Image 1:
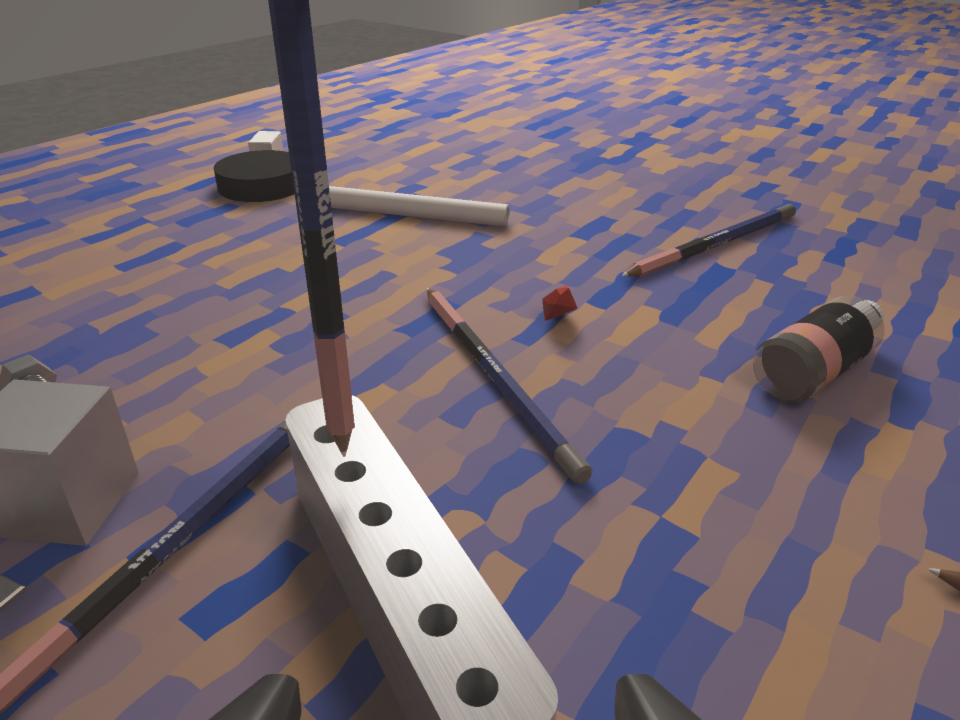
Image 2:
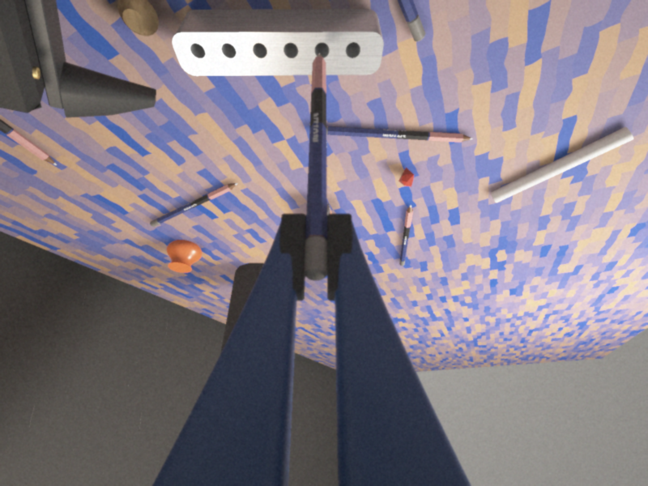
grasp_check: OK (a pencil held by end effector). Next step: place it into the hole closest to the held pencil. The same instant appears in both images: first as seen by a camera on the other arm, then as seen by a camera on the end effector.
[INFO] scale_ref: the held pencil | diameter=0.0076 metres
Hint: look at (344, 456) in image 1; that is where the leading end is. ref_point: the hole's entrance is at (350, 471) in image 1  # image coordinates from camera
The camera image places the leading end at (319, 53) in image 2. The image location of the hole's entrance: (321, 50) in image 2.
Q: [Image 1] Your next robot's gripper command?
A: Shift the pencil 1.2 mm right and 1.8 mm farther from the camera. Then push it straight in.
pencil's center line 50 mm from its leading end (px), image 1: (324, 291)
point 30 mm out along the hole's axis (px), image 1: (339, 382)
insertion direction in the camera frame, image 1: [-0.01, 0.83, 0.55]
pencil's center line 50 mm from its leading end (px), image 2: (318, 106)
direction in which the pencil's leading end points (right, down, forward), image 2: [0.00, -0.84, 0.53]
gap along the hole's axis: 7.2 mm
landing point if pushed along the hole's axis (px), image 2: (319, 47)
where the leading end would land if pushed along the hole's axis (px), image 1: (346, 476)
